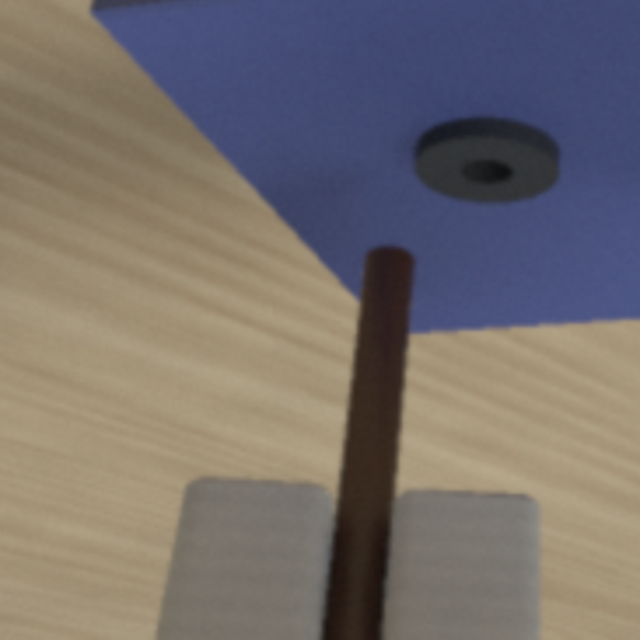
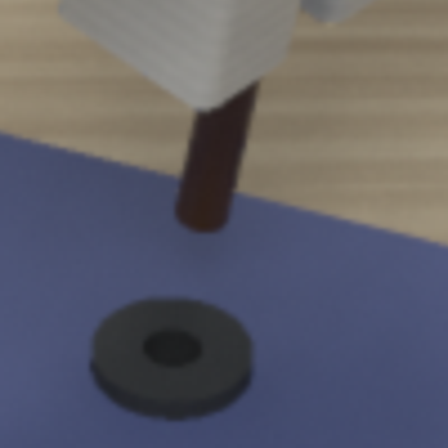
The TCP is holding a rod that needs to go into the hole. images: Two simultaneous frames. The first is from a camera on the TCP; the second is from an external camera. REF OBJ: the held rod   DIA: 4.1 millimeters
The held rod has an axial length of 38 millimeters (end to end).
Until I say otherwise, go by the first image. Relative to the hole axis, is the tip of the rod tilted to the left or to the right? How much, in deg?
0 degrees
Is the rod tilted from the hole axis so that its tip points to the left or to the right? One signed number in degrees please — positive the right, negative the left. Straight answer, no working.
0
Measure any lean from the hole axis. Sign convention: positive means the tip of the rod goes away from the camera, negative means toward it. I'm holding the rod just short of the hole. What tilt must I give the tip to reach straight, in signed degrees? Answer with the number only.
-9
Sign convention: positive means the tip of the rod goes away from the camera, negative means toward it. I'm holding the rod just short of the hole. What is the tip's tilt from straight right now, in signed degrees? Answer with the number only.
9
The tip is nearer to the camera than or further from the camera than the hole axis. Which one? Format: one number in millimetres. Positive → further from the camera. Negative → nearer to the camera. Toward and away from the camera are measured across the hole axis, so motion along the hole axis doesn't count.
3.6
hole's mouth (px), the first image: [486, 171]
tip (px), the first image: [390, 259]
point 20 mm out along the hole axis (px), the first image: [474, 431]
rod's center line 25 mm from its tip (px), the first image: [356, 600]
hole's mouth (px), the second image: [172, 348]
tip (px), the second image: [201, 214]
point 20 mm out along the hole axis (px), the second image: [183, 123]
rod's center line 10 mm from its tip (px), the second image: [224, 112]
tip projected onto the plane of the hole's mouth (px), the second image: [197, 281]
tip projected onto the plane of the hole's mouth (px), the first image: [397, 185]
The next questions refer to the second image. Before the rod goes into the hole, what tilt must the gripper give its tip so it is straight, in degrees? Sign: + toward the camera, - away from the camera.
+6°
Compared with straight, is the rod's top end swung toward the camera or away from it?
The top end is swung toward the camera.
